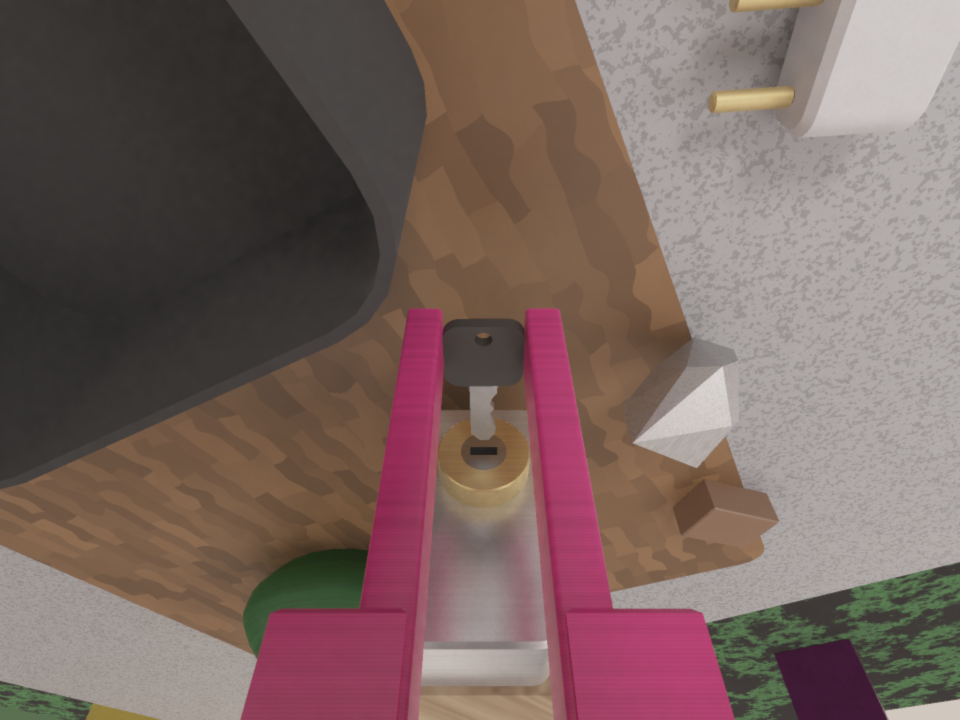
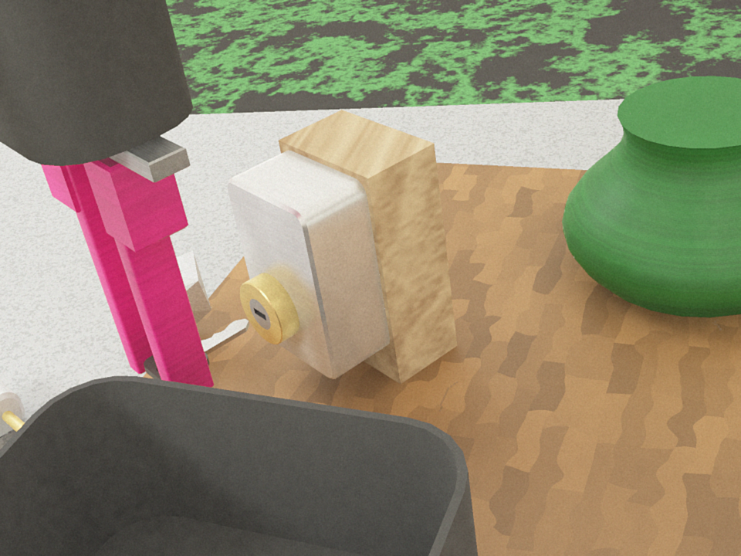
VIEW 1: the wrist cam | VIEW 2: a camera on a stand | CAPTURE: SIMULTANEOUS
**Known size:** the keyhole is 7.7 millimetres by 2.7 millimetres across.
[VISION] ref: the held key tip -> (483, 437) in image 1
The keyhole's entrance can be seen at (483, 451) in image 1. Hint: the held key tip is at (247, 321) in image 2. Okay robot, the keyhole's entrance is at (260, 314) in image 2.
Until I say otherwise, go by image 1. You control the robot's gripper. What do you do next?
It's lined up and straight, so slide it straight in.
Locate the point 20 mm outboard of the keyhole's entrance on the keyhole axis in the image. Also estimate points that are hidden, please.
(484, 403)
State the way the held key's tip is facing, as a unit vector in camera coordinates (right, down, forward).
[0.01, 0.73, 0.68]
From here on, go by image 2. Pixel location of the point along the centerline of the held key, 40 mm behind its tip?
(155, 375)
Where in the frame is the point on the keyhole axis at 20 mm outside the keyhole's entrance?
(216, 339)
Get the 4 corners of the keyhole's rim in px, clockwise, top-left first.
(253, 307), (265, 315), (266, 320), (255, 313)
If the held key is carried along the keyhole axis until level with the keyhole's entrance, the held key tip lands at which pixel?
(260, 314)
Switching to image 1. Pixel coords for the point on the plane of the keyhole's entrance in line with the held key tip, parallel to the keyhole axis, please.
(483, 450)
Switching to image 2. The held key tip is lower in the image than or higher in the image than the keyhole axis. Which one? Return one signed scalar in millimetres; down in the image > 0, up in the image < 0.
0.1
